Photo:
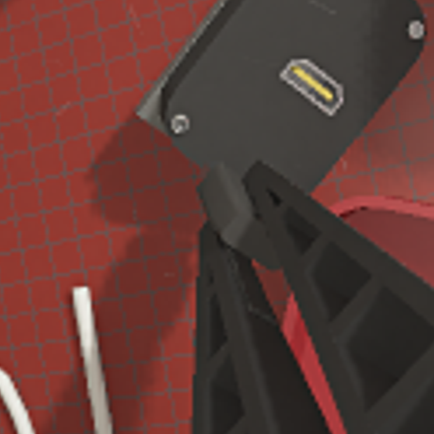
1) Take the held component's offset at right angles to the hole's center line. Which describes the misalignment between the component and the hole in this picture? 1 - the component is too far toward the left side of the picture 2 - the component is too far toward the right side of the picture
1
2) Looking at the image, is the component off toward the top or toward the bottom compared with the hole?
It's off toward the bottom of the image.
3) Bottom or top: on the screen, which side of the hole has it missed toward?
bottom
